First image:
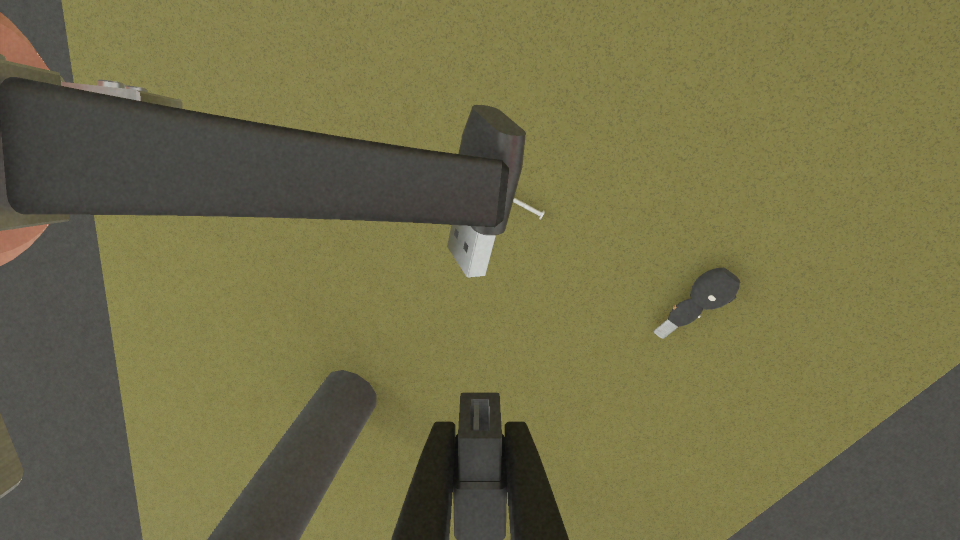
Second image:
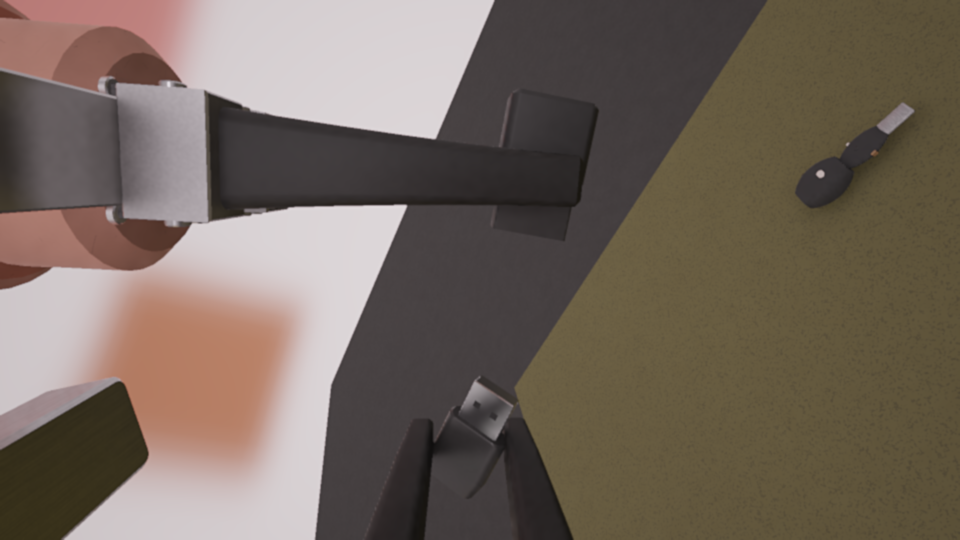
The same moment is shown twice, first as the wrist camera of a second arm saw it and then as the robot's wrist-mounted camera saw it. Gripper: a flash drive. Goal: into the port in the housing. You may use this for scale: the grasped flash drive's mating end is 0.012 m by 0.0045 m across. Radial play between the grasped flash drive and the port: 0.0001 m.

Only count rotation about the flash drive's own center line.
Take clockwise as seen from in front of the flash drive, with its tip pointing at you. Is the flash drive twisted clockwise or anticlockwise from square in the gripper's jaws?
Clockwise
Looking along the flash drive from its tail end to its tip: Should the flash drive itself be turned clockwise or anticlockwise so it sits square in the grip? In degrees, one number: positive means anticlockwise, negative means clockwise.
-28
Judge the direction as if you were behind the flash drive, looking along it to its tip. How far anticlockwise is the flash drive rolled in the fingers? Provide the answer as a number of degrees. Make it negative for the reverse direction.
28
